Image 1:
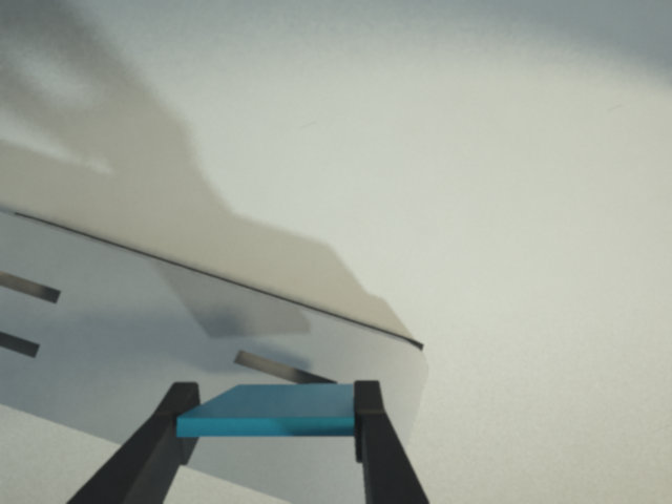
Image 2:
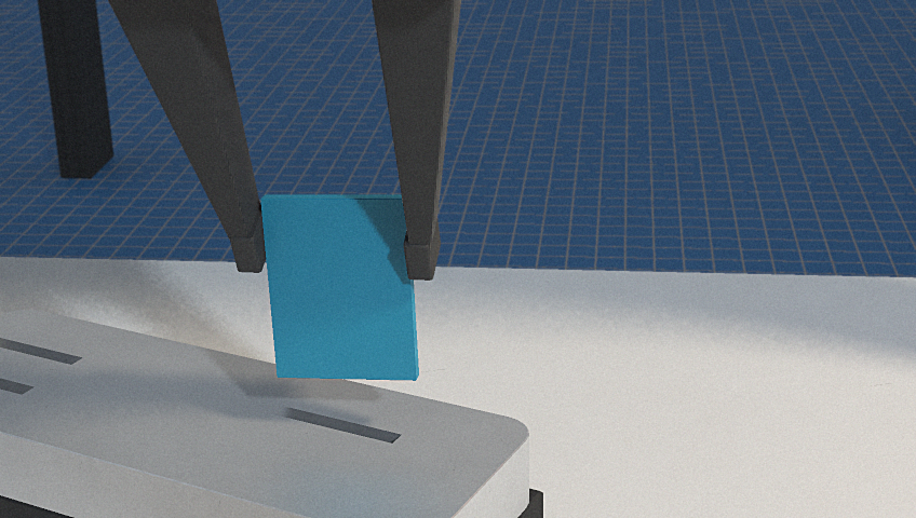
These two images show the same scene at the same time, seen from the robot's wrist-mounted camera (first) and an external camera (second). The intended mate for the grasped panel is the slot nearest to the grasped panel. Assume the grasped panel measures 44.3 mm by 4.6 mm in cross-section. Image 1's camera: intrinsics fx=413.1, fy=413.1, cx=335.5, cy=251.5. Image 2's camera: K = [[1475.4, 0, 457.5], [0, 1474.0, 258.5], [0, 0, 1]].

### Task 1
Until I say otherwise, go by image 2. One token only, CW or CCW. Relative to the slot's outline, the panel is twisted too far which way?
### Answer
CCW

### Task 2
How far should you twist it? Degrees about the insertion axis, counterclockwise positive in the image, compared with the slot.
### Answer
-18.3

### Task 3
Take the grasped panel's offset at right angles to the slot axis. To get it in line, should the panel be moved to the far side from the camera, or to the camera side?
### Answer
To the far side from the camera, 5.0 mm.

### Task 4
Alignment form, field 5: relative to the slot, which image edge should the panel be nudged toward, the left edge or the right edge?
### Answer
Left edge

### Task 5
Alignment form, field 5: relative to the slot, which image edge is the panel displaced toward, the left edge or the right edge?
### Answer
Right edge

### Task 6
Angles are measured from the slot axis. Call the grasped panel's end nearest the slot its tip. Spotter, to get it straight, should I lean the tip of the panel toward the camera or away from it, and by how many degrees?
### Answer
Away from the camera, 3.9°

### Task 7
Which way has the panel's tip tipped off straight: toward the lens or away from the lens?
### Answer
Toward the lens, by 3.9°.
